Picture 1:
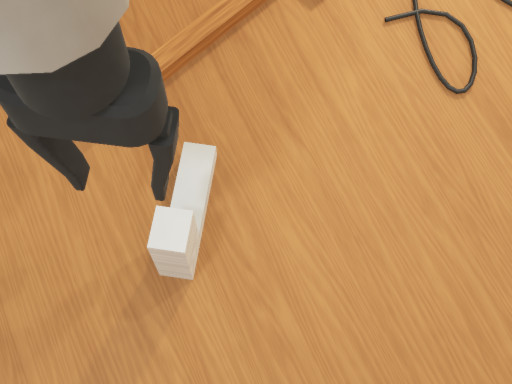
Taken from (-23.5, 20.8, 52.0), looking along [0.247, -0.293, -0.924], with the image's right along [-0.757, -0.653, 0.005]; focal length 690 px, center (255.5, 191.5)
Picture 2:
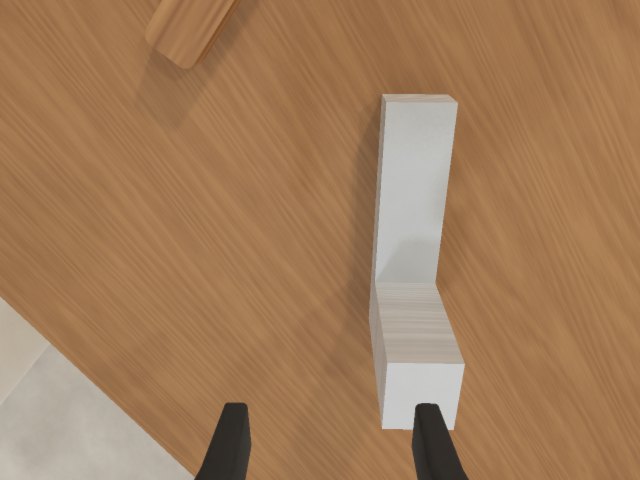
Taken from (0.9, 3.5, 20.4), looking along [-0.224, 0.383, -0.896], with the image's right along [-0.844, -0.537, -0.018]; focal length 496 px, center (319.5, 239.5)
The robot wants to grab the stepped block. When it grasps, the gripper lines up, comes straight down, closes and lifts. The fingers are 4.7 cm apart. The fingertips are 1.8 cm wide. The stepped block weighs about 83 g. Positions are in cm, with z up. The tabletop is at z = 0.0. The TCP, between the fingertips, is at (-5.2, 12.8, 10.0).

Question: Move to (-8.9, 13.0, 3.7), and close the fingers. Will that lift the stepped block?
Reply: Yes

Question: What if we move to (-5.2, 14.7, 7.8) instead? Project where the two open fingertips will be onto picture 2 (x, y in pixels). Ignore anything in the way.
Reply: (232, 410) and (369, 411)

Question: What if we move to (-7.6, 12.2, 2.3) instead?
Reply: (332, 301) and (441, 301)
